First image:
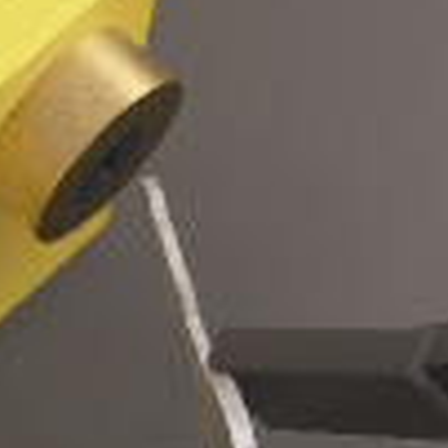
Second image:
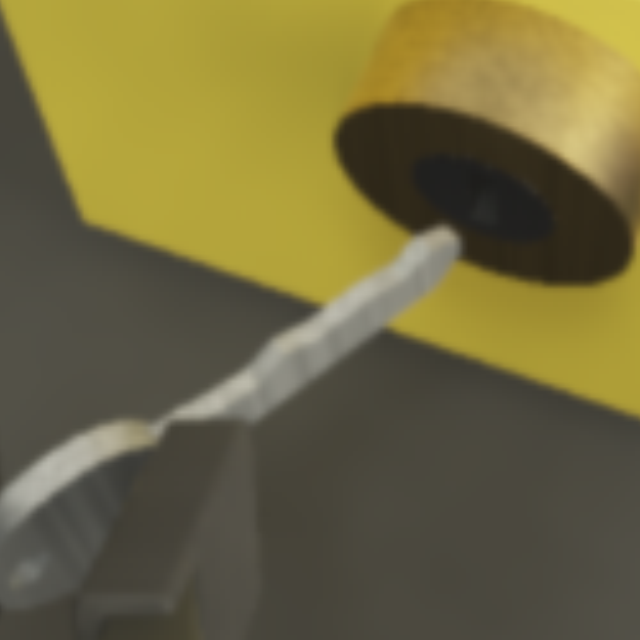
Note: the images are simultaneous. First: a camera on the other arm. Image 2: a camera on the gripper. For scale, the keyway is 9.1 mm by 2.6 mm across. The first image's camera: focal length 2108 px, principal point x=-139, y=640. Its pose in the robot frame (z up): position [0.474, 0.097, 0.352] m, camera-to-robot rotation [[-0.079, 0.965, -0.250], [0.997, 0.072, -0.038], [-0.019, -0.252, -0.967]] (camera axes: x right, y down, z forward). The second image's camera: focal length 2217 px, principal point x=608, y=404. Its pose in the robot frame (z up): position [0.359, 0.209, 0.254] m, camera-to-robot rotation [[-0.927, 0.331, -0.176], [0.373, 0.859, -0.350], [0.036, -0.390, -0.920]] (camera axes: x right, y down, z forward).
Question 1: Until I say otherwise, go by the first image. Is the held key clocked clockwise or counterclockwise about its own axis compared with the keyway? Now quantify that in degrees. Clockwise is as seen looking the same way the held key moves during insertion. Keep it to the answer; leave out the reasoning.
2° counterclockwise
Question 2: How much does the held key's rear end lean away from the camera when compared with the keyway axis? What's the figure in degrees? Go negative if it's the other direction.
-12
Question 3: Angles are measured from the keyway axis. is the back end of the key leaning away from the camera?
no
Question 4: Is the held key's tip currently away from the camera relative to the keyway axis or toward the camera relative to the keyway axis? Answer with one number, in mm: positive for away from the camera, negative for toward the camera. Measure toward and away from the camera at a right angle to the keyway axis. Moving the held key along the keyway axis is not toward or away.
-4.3
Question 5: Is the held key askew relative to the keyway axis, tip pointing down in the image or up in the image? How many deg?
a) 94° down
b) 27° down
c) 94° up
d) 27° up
d
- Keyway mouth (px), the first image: x=109, y=164
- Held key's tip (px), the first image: x=147, y=181
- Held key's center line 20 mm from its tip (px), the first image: x=186, y=307
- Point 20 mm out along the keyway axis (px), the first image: x=208, y=254
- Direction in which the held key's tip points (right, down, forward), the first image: [-0.24, -0.94, 0.24]
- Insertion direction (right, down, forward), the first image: [-0.69, -0.70, 0.20]
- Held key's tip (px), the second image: x=452, y=239
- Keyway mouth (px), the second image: x=482, y=199
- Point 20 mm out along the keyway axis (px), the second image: x=401, y=383
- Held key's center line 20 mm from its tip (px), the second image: x=274, y=370
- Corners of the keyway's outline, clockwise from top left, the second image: x=468, y=170, x=495, y=179, x=496, y=226, x=470, y=217
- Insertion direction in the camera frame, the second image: [0.34, -0.86, 0.38]
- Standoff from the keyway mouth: 7.1 mm
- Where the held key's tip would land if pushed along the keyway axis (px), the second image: x=481, y=174
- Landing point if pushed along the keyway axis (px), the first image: x=112, y=149
